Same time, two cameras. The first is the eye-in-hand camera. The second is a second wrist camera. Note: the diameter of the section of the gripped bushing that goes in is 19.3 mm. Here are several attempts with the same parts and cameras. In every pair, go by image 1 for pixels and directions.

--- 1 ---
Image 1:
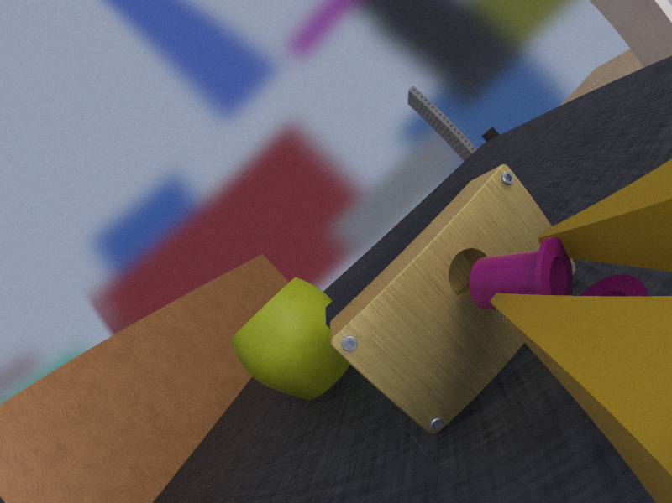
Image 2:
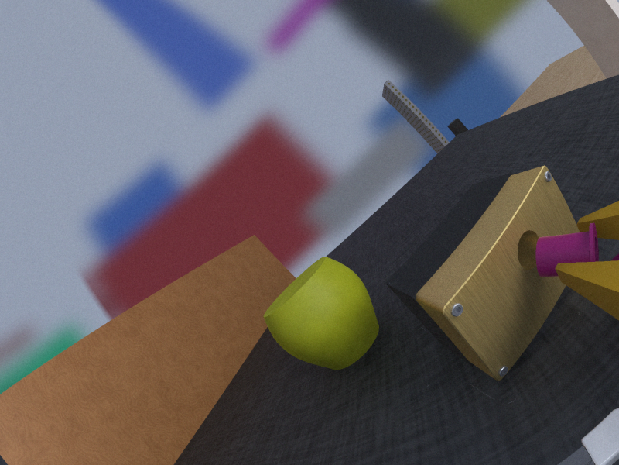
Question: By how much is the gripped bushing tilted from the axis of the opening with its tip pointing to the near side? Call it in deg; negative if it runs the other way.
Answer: 20

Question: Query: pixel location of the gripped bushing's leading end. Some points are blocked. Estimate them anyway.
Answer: (485, 283)

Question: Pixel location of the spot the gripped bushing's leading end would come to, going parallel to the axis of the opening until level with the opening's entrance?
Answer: (477, 282)

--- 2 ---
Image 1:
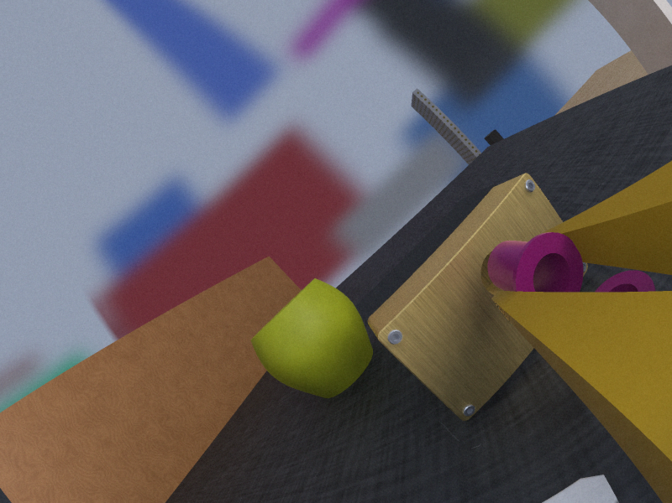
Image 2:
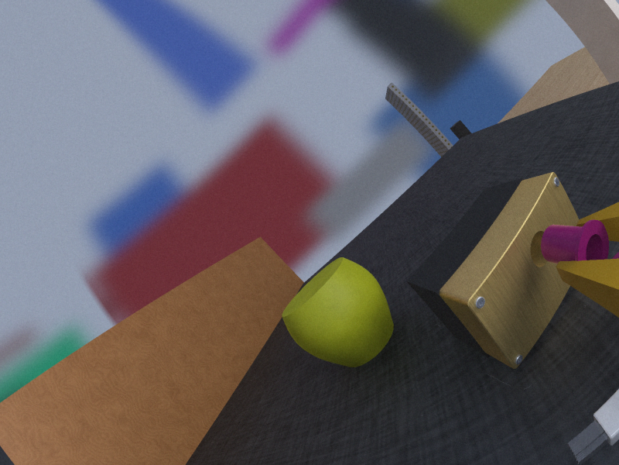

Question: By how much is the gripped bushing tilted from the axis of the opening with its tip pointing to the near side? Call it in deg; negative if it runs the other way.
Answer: -9

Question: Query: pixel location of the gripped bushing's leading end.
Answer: (509, 265)

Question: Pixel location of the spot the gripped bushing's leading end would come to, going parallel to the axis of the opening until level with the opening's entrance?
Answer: (493, 265)

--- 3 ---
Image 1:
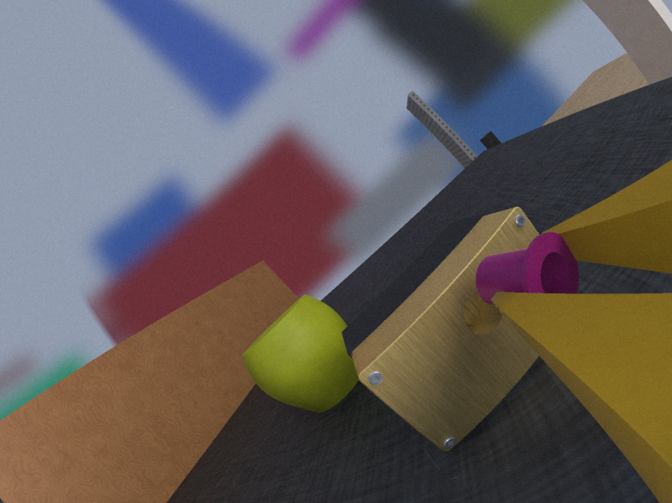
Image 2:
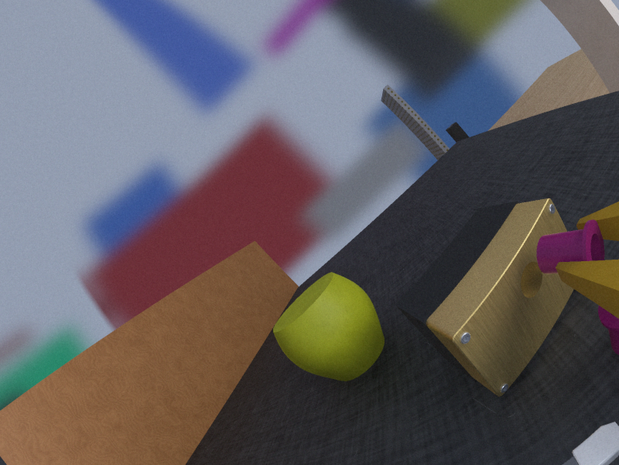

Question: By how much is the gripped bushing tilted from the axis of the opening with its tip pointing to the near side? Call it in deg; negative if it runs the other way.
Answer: 4

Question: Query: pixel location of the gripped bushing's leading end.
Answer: (495, 279)

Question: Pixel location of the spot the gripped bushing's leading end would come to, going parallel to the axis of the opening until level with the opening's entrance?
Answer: (480, 278)

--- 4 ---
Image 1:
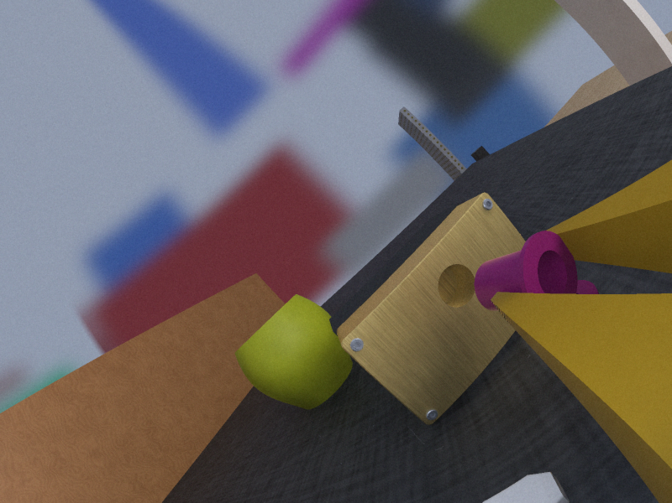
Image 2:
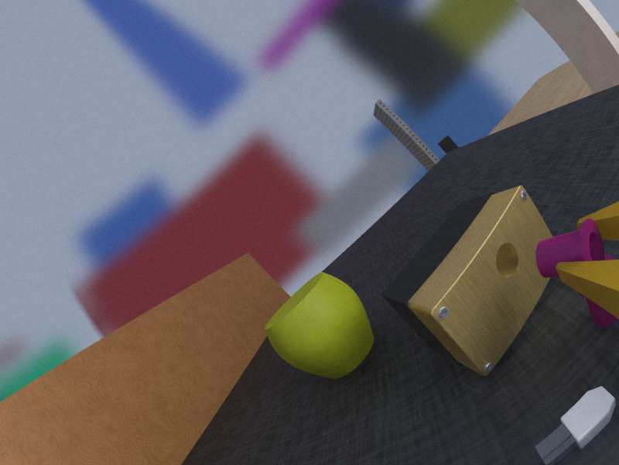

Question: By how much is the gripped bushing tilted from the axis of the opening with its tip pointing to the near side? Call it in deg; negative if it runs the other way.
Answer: 3

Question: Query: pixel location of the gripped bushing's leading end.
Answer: (494, 285)

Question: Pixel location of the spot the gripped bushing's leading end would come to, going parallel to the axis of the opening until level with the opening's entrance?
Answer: (460, 284)
